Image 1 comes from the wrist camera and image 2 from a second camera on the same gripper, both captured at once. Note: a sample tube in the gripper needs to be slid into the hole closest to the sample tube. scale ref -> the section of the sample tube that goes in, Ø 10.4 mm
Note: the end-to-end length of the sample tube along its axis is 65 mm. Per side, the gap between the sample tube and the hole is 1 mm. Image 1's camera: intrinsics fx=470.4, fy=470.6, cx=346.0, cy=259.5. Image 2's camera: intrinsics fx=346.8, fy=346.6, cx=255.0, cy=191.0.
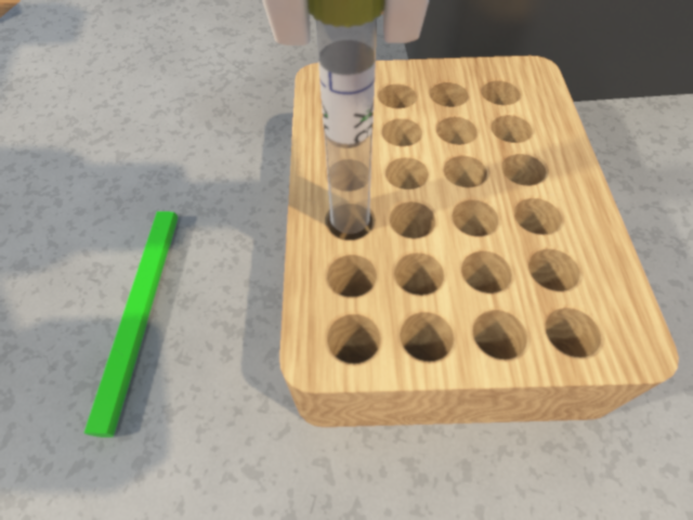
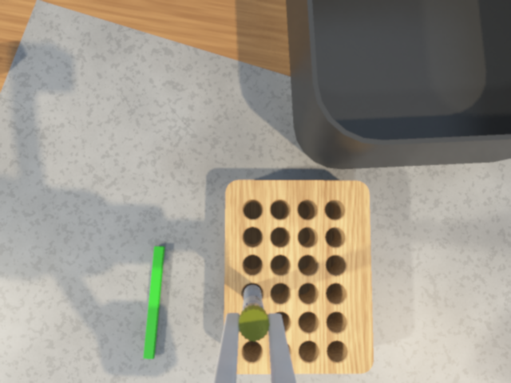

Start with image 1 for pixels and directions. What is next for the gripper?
It's lined up and straight, so guide it straight in.
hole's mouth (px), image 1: (350, 220)
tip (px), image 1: (350, 219)
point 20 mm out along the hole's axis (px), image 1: (348, 168)
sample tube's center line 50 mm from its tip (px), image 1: (346, 48)
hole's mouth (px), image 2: (252, 293)
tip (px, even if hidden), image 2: (252, 293)
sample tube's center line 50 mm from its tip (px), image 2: (253, 315)
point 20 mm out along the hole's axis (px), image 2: (252, 301)
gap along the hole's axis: 0.2 mm
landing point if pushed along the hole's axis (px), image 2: (252, 293)
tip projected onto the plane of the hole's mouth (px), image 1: (350, 219)
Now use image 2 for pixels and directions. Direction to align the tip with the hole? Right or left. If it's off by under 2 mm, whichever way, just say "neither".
neither
